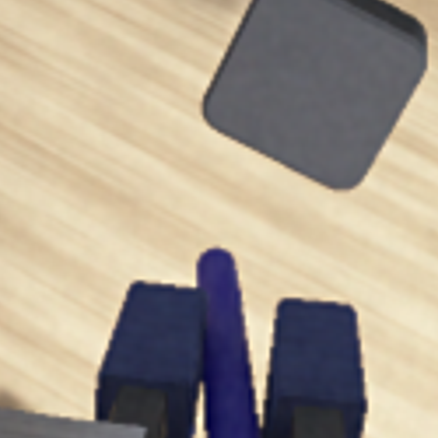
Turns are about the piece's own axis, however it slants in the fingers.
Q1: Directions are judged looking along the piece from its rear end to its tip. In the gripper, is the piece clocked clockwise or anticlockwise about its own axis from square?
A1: anticlockwise

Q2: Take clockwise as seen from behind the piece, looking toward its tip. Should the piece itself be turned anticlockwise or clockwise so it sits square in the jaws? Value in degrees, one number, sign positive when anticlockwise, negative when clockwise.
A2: -15
